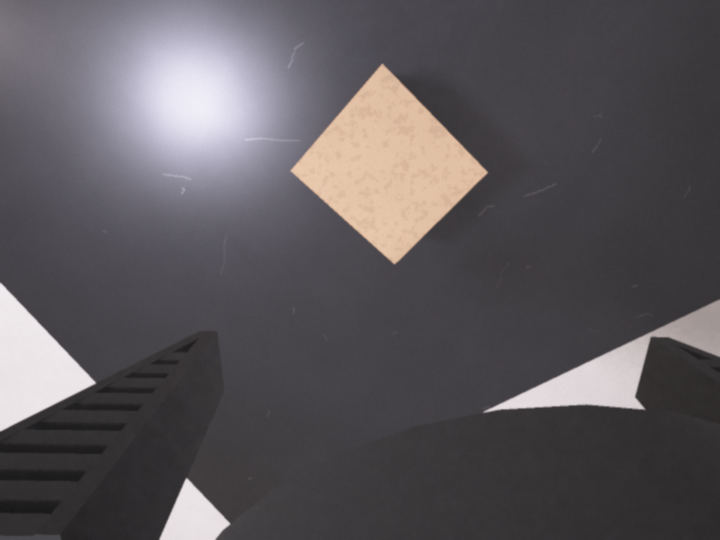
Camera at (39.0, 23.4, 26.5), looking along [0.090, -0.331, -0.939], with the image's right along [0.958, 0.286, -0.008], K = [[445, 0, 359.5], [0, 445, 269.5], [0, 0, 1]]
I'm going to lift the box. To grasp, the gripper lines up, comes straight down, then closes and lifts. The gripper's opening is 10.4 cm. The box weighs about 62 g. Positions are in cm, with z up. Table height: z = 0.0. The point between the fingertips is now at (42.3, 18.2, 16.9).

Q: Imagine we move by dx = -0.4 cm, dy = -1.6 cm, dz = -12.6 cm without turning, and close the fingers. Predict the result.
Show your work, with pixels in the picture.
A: Open fingertips: (281, 255) and (479, 258)
Their height above the table: 4.3 cm
Way in: clear.
The fingers overlap it by 2.4 cm from their tips.
They meet a corner or a slope.
That's too steep for friction to hold.
Answer: It slips out of the fingers as they lift.

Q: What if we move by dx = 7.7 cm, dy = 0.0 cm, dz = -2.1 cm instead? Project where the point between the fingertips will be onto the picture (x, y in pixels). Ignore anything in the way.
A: (658, 390)

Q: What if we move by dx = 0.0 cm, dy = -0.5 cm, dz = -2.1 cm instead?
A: (416, 339)

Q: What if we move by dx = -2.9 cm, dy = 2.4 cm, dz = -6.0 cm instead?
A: (353, 193)

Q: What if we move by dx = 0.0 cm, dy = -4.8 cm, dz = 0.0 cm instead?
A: (373, 505)

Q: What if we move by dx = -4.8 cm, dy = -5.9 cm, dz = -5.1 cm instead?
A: (243, 388)

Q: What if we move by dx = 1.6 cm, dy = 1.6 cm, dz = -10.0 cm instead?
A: (445, 223)

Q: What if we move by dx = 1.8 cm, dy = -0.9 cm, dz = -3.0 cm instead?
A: (462, 352)
